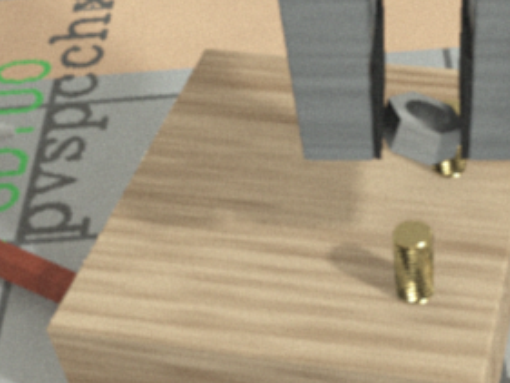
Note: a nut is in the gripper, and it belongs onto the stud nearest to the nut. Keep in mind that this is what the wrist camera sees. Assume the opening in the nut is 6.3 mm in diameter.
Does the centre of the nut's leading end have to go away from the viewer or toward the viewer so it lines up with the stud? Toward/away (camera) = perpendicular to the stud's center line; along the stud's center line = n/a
Toward
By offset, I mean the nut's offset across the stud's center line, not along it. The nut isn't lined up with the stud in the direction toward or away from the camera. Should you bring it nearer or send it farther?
Nearer
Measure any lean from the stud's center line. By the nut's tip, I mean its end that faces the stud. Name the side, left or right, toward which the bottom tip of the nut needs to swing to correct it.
right
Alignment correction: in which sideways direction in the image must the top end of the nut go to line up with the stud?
Left
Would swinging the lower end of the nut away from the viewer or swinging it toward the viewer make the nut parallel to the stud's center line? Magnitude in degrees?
Away, 10 degrees
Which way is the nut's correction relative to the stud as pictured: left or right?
Left
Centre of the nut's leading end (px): [415, 144]
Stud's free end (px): [412, 232]
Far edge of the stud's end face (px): [411, 219]
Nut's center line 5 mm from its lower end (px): [427, 112]
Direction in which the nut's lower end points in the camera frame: [-0.30, 0.76, 0.57]
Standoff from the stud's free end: 1.5 cm
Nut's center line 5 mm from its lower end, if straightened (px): [414, 114]
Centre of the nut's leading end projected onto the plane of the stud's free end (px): [418, 225]
